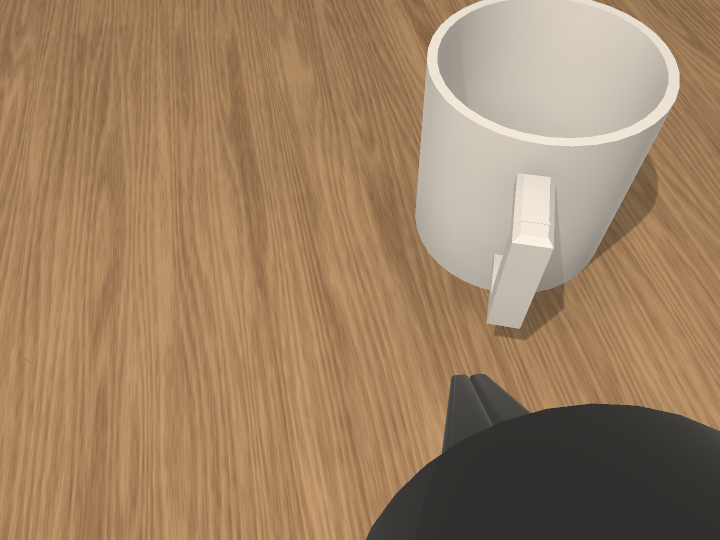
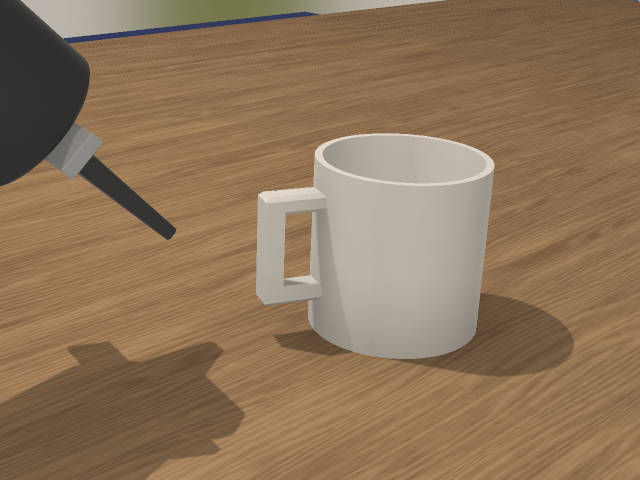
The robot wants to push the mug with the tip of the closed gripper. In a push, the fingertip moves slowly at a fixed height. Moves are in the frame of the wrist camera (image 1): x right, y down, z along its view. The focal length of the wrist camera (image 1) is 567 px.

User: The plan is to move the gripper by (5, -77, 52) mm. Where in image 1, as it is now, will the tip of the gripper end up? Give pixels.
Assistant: (455, 149)

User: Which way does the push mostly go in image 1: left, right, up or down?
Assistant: up

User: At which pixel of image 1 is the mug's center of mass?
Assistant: (520, 173)

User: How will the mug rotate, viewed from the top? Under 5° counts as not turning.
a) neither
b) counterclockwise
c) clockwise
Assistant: c

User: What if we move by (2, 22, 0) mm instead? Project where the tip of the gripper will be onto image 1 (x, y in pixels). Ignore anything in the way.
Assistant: (476, 461)

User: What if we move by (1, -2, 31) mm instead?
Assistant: (454, 359)
